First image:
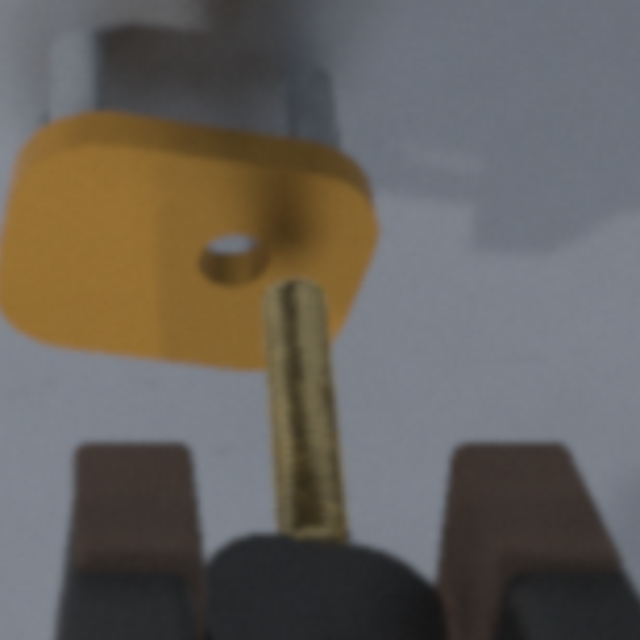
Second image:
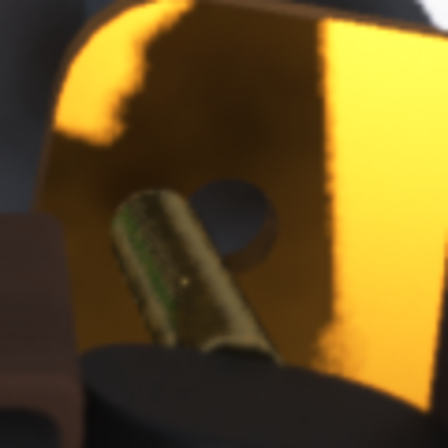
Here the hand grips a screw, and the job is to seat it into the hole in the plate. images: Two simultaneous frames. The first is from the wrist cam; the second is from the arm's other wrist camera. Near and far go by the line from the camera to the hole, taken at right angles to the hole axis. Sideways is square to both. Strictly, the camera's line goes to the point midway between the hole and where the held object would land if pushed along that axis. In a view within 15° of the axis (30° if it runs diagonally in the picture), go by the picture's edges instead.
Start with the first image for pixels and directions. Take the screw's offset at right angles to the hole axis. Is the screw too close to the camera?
No.
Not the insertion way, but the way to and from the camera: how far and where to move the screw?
2 mm closer to the camera
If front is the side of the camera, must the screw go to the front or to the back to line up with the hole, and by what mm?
To the front, 2 mm.
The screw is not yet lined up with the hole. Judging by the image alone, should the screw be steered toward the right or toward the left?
Toward the left
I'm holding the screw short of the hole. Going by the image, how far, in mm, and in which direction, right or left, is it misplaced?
5 mm, right
